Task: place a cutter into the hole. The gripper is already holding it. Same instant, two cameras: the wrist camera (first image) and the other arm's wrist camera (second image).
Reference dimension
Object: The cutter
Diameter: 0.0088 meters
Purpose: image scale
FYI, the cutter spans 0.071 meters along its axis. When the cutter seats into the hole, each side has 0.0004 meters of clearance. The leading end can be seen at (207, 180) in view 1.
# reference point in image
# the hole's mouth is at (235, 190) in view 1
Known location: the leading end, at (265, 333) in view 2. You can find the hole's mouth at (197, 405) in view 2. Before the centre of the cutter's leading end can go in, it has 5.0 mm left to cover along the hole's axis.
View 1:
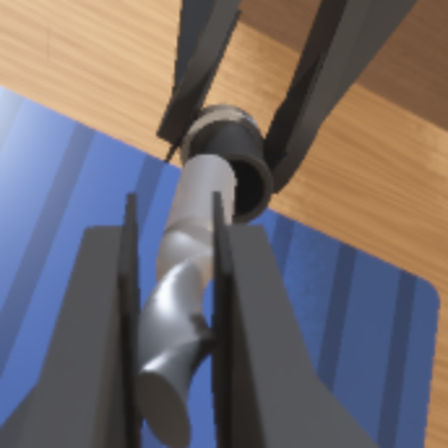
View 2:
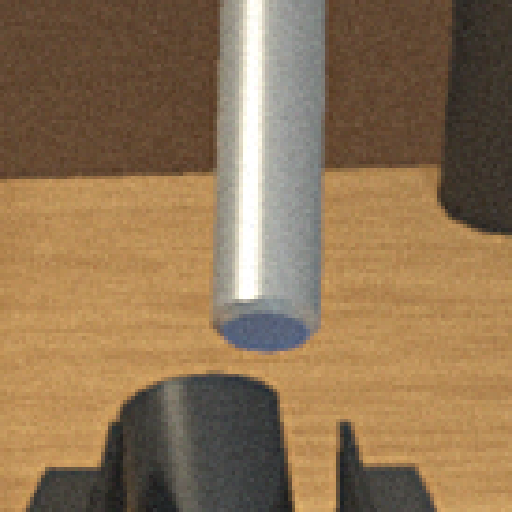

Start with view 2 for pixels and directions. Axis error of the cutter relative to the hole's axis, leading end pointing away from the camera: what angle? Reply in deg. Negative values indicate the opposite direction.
-1
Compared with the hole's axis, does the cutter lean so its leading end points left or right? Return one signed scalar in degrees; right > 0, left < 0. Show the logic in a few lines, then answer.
Leading end at (265, 333)
20 mm back along its center line: (271, 111)
If it were straight, that would be at (234, 111)
The difference has a component of 36.6 px right
At about 12.11 px/mm, that's 36.6 / 12.11 = 3.0 mm
Its tail end leans asin(3.0 / 20) = 9° that way, so its leading end points left
So: -9
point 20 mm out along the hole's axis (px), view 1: (250, 237)
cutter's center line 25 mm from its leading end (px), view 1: (197, 233)
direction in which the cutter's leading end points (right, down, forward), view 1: [0.05, -0.43, 0.90]
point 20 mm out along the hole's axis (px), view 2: (168, 179)
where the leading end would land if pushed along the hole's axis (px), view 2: (274, 391)
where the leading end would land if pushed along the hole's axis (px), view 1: (204, 170)
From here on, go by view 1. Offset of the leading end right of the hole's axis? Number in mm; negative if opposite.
-3.8
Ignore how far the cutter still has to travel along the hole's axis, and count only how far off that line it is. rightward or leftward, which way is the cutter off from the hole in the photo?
leftward
